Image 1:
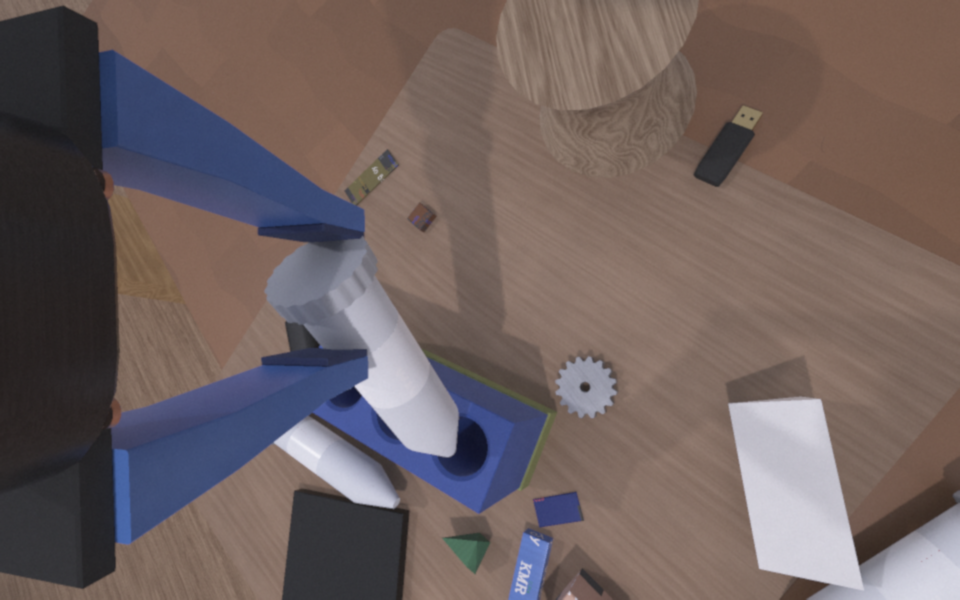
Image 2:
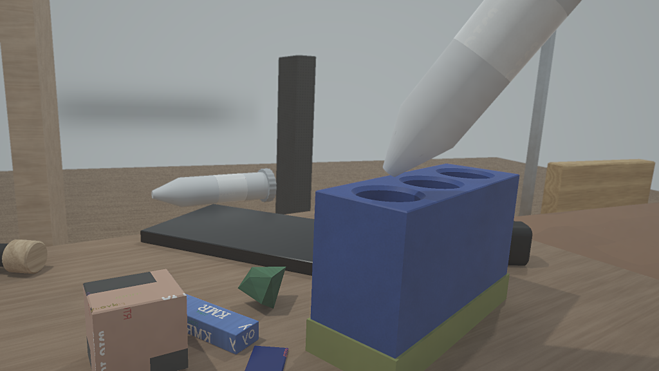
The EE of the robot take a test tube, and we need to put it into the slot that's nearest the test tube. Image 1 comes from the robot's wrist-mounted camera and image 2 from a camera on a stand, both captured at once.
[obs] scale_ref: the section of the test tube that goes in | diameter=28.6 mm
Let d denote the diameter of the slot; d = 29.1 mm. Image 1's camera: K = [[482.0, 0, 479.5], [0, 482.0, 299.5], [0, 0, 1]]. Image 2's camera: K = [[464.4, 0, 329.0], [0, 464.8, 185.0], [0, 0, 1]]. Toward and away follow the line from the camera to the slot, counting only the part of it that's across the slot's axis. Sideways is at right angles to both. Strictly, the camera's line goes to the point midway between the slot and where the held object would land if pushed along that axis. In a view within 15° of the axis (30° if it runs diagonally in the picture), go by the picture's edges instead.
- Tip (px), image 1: [448, 450]
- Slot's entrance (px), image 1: [459, 446]
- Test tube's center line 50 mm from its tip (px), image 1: [406, 391]
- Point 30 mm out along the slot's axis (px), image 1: [430, 455]
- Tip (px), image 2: [389, 171]
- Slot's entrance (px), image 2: [388, 193]
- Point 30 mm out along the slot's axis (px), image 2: [393, 125]
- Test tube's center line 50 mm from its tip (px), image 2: [465, 79]
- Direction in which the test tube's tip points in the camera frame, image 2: [-0.58, 0.74, 0.34]
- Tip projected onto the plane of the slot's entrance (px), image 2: [387, 192]
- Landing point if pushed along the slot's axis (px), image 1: [457, 447]
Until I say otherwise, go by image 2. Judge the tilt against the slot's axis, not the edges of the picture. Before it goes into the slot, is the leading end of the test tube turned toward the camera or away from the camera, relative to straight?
away
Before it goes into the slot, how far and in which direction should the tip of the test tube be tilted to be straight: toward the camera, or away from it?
7° toward the camera
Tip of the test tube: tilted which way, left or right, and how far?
34° to the left
